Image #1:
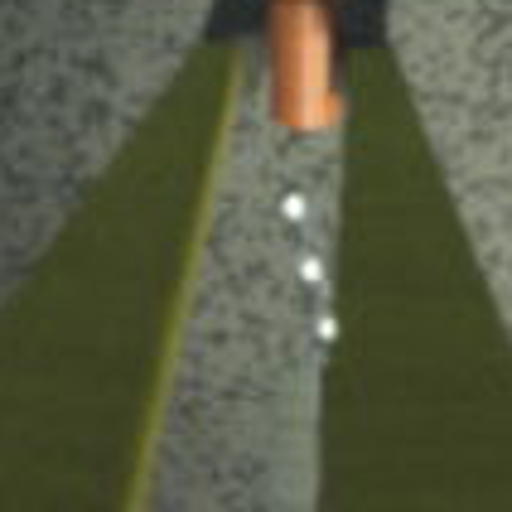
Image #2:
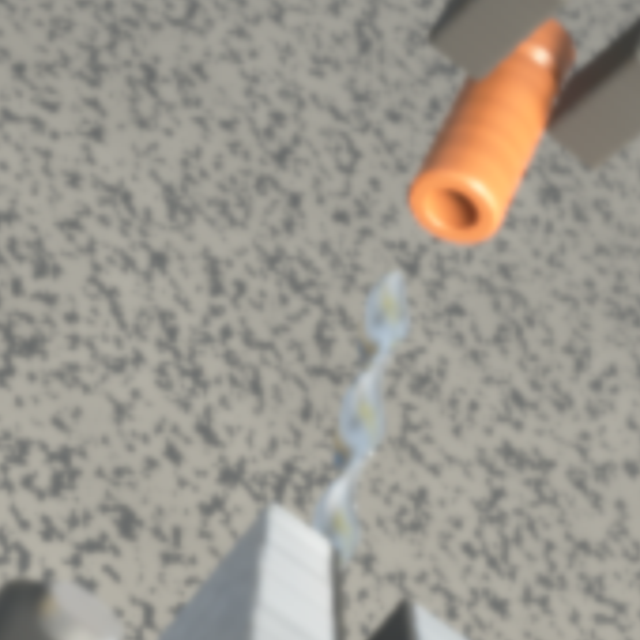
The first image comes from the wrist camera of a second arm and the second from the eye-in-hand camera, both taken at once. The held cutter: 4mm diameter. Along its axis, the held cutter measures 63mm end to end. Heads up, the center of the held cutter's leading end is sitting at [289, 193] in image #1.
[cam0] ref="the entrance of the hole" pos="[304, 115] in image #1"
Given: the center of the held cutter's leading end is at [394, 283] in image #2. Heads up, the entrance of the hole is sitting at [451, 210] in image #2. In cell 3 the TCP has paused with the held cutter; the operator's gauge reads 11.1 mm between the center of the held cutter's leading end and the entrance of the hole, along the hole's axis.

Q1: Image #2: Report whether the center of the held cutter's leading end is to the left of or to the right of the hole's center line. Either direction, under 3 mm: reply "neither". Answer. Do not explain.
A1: neither

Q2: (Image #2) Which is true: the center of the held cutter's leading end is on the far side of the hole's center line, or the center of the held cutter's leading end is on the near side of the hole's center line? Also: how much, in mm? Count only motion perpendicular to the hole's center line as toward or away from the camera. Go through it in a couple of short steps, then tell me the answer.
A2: Image #2: leading end at [394, 283], hole at [451, 210]
Image #1: leading end at [289, 193], hole at [304, 115]
Let g be the gap along the axis, d the offset away from image #2's camera, and s the offset to the right in image #2
s ≈ -1.5 mm
In image #2 it looks 7.4 mm out along the axis: 0.73 g + 0.68 d = 7.4
In image #1 it looks 10.0 mm out along the axis: 0.88 g - 0.44 d + 0.16 s = 10.0
Solving: g = 11.1 mm, d = -1.0 mm
So: near side, 1.0 mm

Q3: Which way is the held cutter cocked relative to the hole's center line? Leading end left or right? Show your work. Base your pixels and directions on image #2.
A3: Leading end at [394, 283]
20 mm back along its center line: [344, 488]
If it were straight, that would be at [305, 462]
The difference has a component of 46.8 px right
At about 13.03 px/mm, that's 46.8 / 13.03 = 3.6 mm
Its rear end leans asin(3.6 / 20) = 10° that way, so its leading end points left
So: left

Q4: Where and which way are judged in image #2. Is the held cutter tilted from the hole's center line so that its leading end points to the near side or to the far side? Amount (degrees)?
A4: near side, 4°
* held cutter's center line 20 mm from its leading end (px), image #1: [321, 314]
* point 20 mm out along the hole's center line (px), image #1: [305, 248]
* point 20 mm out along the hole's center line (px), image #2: [370, 376]
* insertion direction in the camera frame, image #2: [0.39, -0.72, 0.57]
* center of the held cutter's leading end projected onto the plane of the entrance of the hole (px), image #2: [439, 194]
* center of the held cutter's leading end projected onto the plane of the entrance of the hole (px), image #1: [289, 116]
